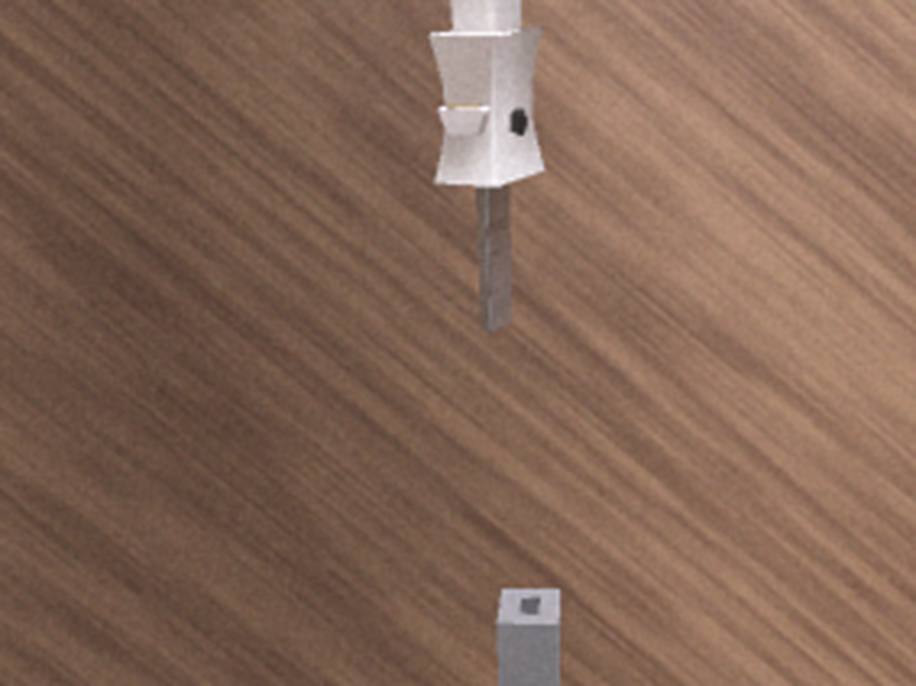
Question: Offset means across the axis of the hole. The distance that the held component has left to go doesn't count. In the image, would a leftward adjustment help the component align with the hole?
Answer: No
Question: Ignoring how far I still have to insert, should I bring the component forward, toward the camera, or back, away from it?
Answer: I should bring it forward.
